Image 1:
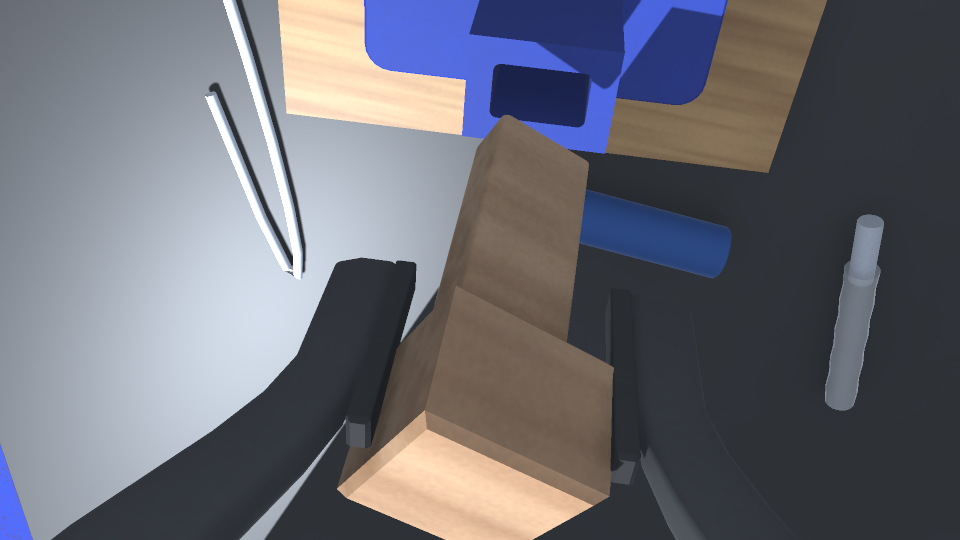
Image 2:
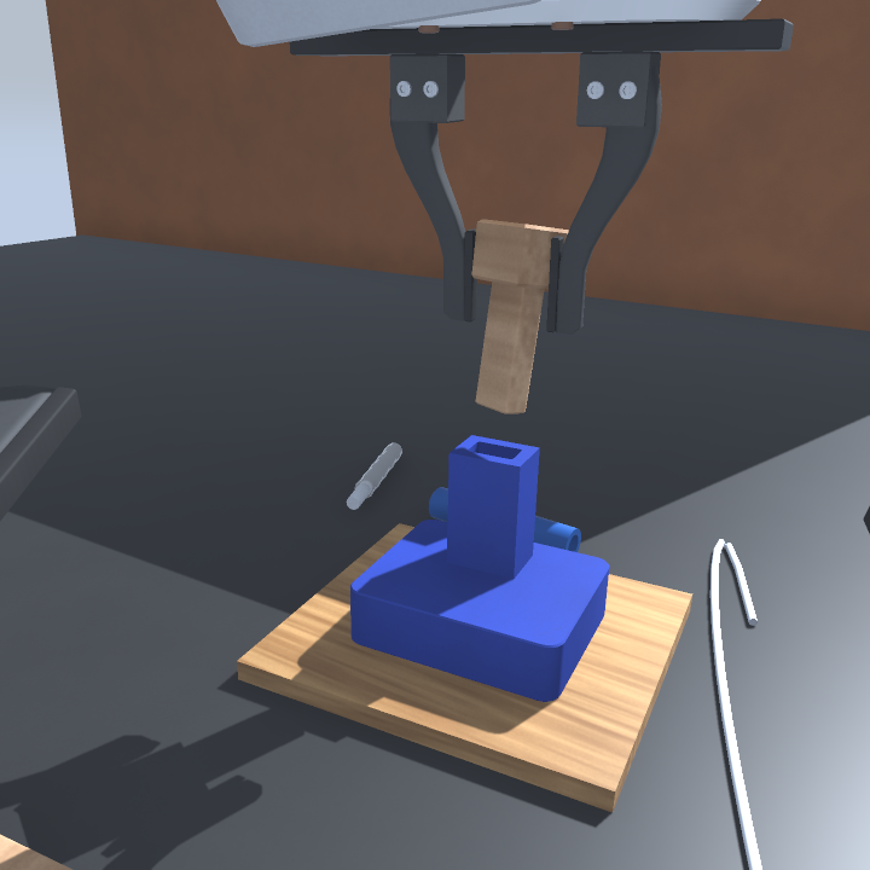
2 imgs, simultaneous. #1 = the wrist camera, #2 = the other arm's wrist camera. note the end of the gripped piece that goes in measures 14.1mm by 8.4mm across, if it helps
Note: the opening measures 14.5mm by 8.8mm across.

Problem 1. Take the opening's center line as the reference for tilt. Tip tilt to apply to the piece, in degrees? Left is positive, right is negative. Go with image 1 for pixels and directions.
+3°

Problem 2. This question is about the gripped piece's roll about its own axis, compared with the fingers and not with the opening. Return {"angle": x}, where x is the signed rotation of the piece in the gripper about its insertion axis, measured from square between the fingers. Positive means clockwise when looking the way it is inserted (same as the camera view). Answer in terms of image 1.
{"angle": 27}

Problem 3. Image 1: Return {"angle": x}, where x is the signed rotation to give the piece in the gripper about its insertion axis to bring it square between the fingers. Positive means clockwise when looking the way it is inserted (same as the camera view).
{"angle": -27}

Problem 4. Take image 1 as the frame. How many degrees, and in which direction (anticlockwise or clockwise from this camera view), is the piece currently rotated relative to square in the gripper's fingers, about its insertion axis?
27°, clockwise

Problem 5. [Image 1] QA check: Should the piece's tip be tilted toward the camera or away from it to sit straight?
The tip should be tilted 9° away from the camera.

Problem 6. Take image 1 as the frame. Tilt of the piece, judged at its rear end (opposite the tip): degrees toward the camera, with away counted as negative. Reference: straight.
-9°

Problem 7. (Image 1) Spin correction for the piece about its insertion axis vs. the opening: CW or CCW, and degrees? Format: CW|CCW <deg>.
CCW 27

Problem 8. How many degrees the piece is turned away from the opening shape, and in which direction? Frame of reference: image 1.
27° clockwise

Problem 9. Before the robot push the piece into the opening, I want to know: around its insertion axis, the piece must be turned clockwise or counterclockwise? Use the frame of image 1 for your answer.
Counterclockwise

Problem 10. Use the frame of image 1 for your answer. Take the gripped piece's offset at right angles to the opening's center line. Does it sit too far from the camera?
Yes.

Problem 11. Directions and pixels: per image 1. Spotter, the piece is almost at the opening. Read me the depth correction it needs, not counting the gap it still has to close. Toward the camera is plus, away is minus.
+2.8 mm
